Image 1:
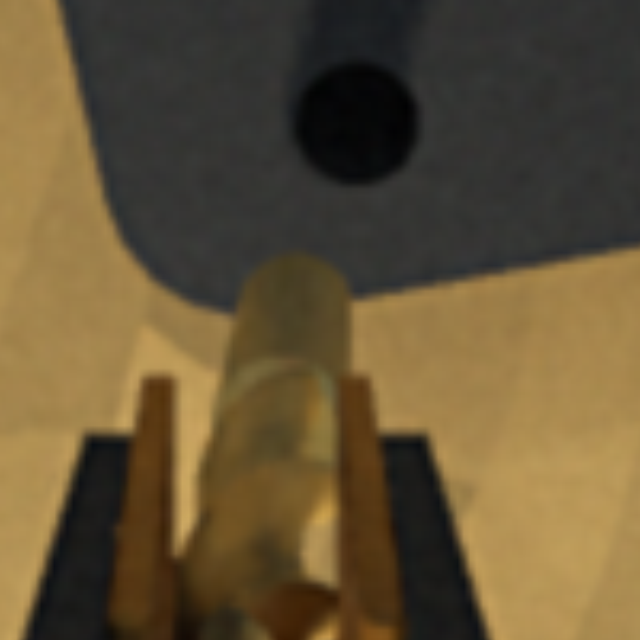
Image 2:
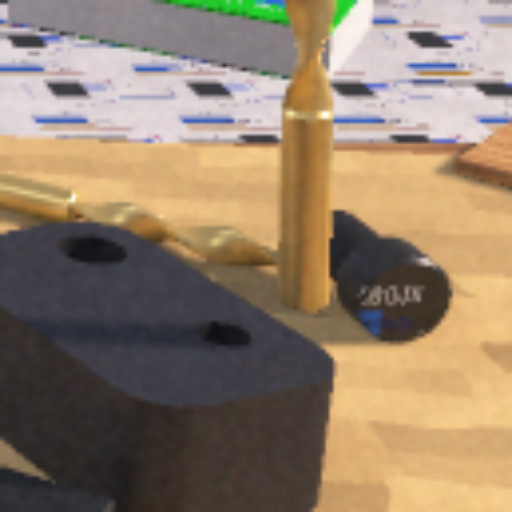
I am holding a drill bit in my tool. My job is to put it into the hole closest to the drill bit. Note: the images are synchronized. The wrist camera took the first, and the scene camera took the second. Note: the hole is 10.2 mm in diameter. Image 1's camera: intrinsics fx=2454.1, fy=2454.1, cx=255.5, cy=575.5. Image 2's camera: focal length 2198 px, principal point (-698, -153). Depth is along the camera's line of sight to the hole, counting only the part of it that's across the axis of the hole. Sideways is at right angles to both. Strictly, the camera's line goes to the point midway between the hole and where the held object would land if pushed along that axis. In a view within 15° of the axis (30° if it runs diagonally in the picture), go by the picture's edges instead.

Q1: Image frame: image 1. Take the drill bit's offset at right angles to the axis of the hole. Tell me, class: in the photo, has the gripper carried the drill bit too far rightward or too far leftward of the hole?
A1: It has carried it too far leftward.

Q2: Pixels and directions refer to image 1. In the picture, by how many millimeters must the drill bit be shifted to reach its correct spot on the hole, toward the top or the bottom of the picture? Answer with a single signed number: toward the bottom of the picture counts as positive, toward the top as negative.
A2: -13.1 mm

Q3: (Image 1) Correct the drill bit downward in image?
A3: No

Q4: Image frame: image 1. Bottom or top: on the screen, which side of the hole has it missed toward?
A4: bottom

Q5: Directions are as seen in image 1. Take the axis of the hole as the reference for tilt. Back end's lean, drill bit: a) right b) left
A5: a

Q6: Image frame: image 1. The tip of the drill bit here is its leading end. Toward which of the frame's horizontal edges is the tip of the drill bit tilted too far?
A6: Toward the bottom edge
